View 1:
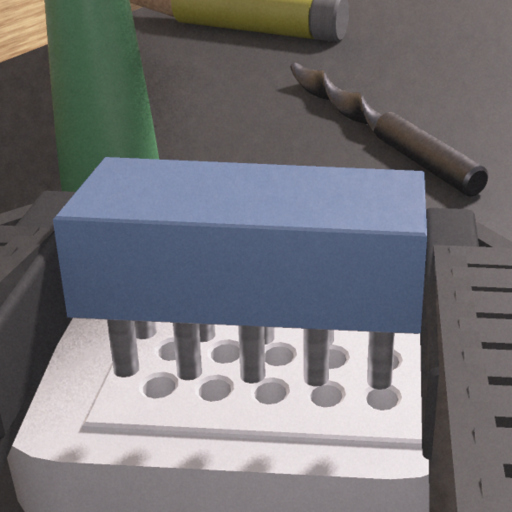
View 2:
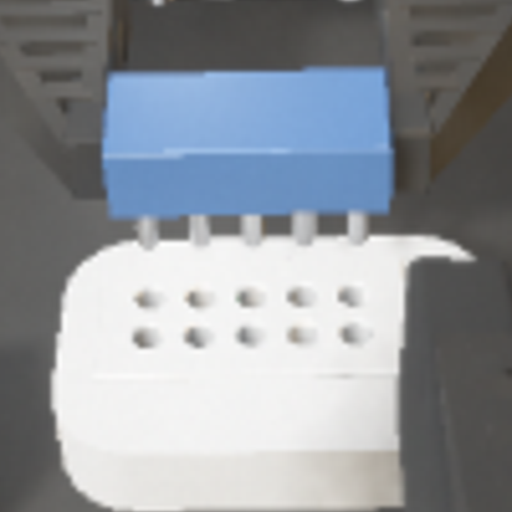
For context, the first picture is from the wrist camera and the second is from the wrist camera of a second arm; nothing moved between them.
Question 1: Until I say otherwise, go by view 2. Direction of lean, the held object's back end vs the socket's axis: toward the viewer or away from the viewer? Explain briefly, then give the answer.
Bottom at x=253, y=221
20 mm back along its center line: x=247, y=129
If it were straight, that would be at x=247, y=123
The difference has a component of 5.2 px toward the viewer
At about 4.46 px/mm, that's 5.2 / 4.46 = 1.2 mm
Its back end leans asin(1.2 / 20) = 3° that way, so its bottom points away from the viewer
Answer: toward
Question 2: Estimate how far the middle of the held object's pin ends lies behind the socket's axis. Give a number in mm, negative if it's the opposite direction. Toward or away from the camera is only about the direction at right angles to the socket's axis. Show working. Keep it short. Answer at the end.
View 2: bottom at x=253, y=221, socket at x=252, y=314
View 1: bottom at x=258, y=356, socket at x=274, y=371
Let g be the gap along the axis, d the offset away from view 2's camera, and s the offset to the right in view 2
s ≈ 0.9 mm
In view 2 it looks 14.4 mm out along the axis: 0.68 g + 0.73 d = 14.4
In view 1 it looks 2.1 mm out along the axis: 0.75 g - 0.65 d + 0.08 s = 2.1
Solving: g = 11.0 mm, d = 9.5 mm
Answer: +9.5
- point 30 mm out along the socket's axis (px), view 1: x=268, y=193
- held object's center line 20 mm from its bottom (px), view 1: x=253, y=220
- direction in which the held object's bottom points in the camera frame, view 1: [-0.04, 0.90, 0.42]
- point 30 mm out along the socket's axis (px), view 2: x=244, y=172
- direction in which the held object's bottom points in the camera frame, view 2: [0.04, 0.68, 0.73]
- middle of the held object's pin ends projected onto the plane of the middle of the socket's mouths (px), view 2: x=255, y=270
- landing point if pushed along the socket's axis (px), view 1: x=261, y=418
